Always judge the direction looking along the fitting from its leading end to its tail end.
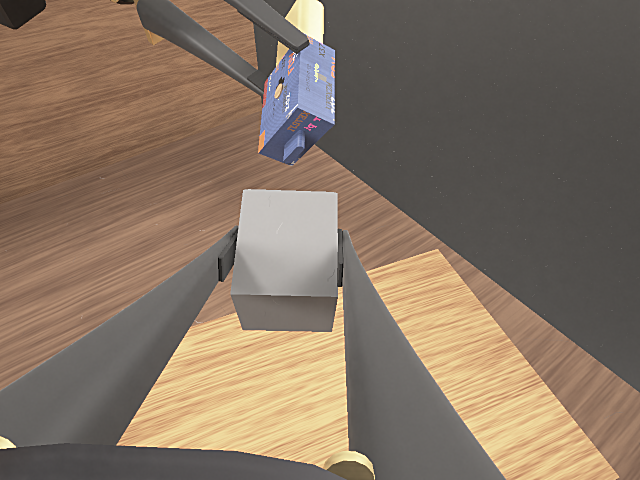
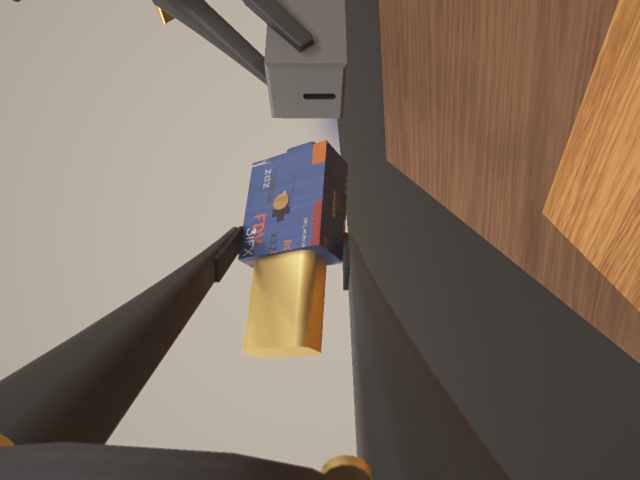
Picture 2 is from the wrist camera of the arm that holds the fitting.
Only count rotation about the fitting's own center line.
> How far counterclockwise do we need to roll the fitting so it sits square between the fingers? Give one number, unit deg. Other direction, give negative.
+30.9
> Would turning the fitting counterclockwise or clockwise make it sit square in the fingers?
Counterclockwise
